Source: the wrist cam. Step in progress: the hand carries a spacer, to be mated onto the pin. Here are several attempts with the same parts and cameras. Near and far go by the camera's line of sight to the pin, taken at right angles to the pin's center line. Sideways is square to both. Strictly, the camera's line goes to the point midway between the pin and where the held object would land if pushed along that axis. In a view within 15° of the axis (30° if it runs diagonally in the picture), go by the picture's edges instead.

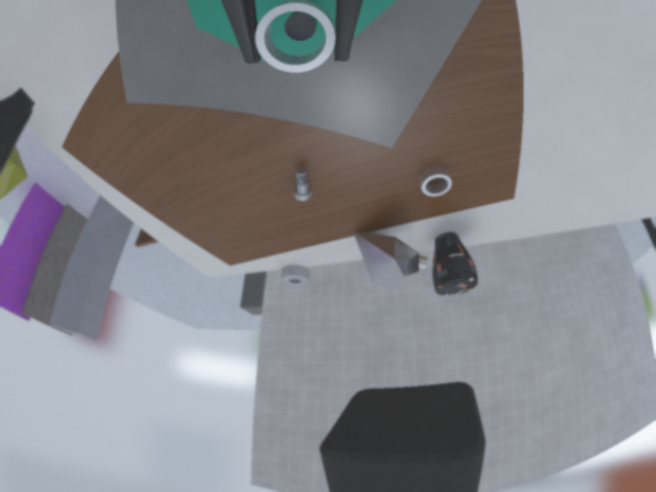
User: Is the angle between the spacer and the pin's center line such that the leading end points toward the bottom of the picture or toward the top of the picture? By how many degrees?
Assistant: 0.0°

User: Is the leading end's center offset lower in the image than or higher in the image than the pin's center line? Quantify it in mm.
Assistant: 0.0 mm
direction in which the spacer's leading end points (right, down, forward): [0.03, -0.87, 0.50]

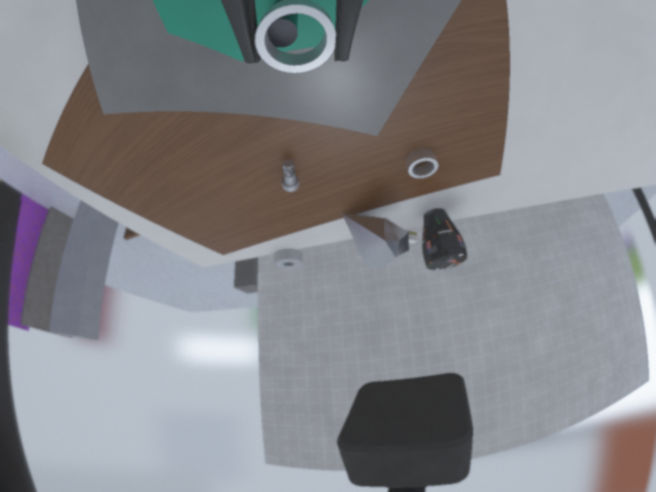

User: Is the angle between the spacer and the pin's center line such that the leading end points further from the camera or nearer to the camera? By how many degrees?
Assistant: 0.0°

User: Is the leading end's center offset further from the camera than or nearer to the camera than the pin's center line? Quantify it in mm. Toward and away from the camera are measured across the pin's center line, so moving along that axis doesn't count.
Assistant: 2.1 mm nearer
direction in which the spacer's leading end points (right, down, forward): [-0.06, -0.92, 0.40]

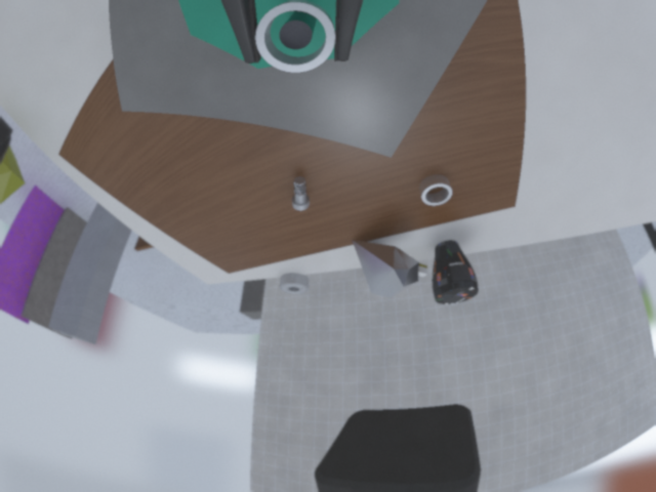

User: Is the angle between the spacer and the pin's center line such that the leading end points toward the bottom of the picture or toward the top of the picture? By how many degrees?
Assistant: 1.4° down

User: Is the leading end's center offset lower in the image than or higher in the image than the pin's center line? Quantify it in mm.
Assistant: 1.5 mm higher
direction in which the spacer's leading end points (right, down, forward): [0.03, -0.85, 0.53]

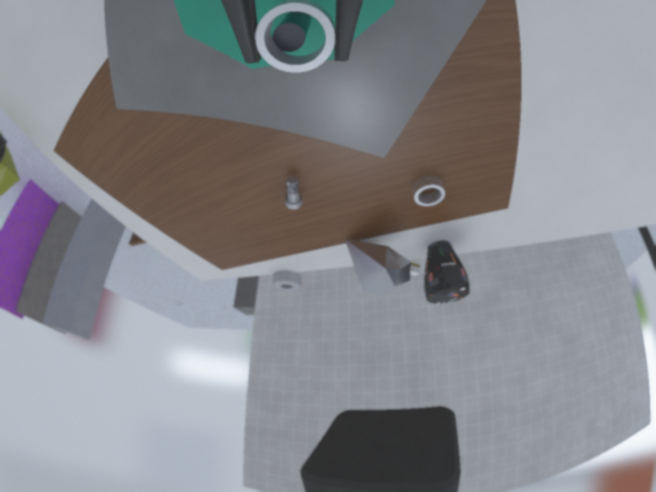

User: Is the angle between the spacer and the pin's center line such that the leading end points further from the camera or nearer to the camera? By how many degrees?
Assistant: 0.8° nearer

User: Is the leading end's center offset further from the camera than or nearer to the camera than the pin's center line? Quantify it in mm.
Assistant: 4.1 mm nearer
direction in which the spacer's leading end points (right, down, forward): [0.05, -0.87, 0.49]

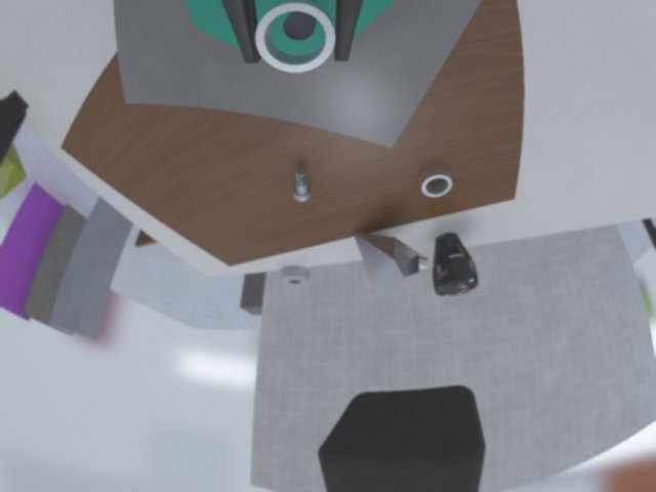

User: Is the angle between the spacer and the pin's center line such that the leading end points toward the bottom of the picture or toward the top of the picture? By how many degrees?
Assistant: 0.0°

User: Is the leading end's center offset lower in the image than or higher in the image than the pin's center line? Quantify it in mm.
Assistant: 0.5 mm lower
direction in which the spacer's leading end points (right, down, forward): [0.03, -0.87, 0.50]

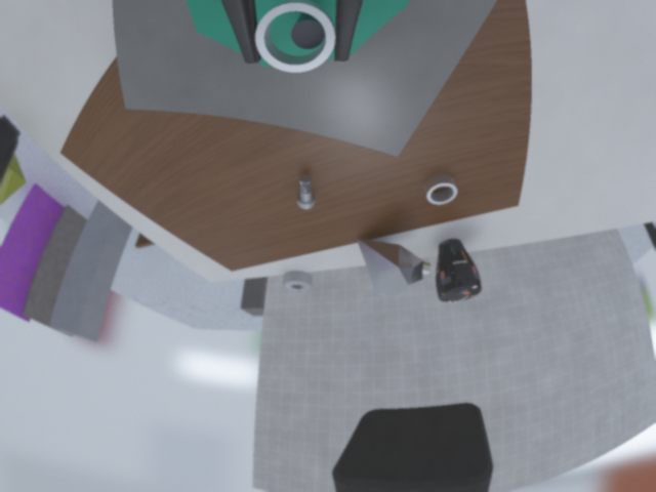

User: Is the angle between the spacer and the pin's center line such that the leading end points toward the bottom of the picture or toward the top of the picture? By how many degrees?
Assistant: 0.0°

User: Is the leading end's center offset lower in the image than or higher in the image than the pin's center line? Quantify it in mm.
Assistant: 1.5 mm higher
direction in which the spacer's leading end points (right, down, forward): [0.03, -0.87, 0.50]

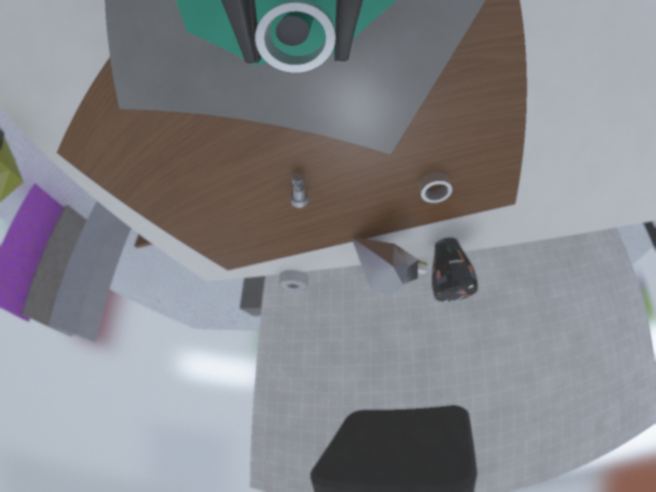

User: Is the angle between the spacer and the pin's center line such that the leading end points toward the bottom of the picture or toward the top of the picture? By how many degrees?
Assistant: 0.0°

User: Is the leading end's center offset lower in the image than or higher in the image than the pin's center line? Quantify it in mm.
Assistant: 0.1 mm lower
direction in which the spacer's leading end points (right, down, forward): [0.03, -0.87, 0.50]

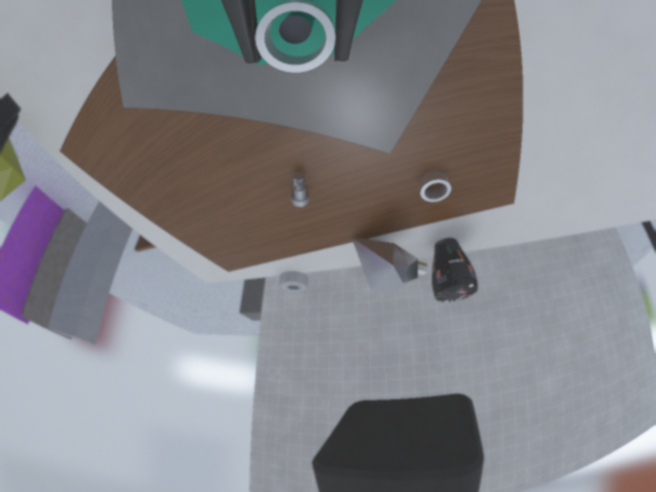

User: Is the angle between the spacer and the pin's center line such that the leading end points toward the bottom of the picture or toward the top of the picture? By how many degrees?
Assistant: 0.2° down

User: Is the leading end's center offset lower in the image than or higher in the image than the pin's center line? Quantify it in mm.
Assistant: 0.2 mm higher
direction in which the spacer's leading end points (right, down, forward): [0.02, -0.86, 0.52]
